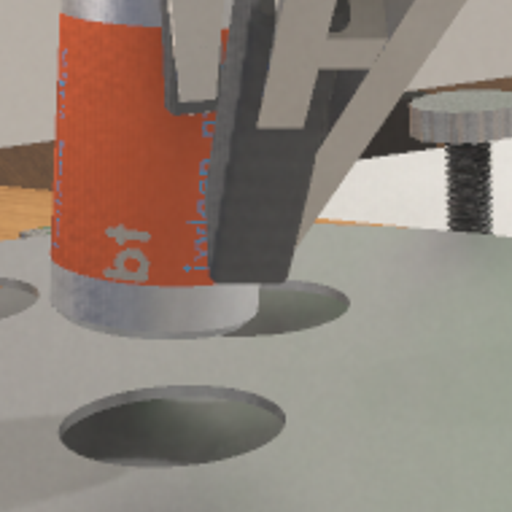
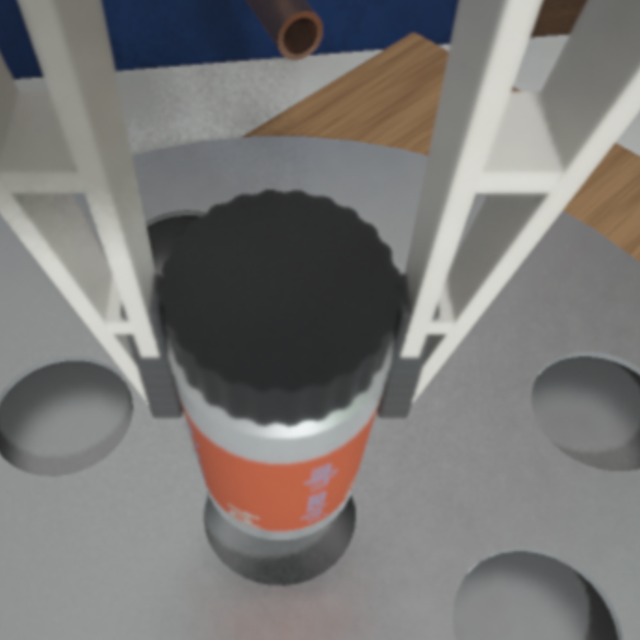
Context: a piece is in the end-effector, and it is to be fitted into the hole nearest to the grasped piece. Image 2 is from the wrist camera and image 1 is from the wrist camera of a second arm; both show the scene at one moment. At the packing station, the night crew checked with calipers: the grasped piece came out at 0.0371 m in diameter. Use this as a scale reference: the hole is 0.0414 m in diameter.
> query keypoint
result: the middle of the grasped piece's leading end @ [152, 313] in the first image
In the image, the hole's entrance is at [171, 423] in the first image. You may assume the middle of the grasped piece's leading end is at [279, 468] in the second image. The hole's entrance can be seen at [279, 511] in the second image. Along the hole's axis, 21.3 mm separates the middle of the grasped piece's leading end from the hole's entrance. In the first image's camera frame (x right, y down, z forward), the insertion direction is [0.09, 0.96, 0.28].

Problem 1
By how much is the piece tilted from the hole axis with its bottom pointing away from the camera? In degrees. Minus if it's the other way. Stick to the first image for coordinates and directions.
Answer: -2
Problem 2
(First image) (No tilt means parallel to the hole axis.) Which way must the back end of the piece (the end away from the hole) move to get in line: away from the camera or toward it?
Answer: Toward it
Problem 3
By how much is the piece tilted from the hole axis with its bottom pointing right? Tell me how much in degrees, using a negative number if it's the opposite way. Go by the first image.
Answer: -7
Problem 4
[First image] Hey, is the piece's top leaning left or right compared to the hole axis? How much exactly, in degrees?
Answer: right, 7°
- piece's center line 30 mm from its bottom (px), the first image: [161, 147]
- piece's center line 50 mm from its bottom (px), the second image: [280, 373]
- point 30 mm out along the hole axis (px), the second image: [279, 459]
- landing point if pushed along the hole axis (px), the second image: [279, 504]
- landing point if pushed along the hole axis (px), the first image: [160, 425]
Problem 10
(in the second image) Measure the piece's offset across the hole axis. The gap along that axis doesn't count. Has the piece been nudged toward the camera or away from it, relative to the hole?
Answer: Away from it
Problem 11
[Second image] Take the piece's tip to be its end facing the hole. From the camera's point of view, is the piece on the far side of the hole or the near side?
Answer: The far side
